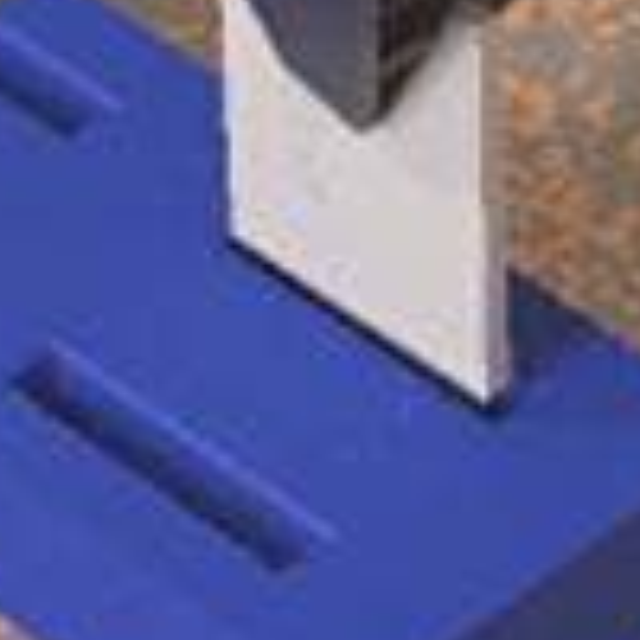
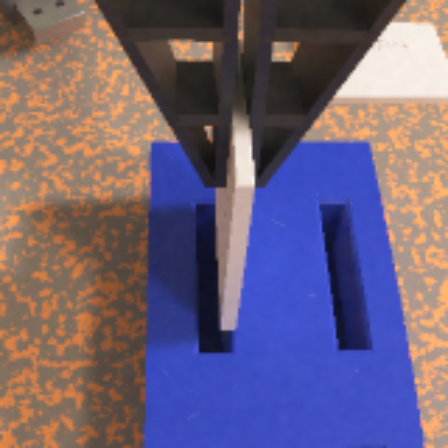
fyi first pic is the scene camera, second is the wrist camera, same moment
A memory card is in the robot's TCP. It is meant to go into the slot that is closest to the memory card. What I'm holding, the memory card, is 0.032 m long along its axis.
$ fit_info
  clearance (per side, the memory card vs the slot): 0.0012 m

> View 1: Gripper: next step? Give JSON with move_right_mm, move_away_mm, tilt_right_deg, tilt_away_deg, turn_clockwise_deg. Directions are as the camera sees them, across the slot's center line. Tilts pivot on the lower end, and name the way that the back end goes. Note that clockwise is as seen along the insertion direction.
{"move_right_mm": 0.7, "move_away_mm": 1.9, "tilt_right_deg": 0, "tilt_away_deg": 0, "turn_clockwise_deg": 0}

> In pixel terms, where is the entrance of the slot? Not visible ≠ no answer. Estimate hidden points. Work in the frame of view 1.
(380, 311)

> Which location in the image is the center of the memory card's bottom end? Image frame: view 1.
(369, 309)

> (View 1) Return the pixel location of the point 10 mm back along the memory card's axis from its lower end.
(365, 197)

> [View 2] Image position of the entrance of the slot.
(211, 271)

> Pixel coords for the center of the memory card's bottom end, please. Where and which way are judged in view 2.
(224, 259)

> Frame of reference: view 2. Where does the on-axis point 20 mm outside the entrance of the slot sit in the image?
(218, 186)

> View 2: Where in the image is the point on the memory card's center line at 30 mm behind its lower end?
(237, 116)

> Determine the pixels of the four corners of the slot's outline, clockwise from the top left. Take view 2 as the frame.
(195, 201), (223, 201), (230, 350), (198, 350)

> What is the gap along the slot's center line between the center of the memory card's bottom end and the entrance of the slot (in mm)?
2 mm

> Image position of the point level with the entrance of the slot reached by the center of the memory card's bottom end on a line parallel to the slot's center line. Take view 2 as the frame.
(224, 266)

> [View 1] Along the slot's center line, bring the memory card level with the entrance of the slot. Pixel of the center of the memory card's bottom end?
(370, 331)
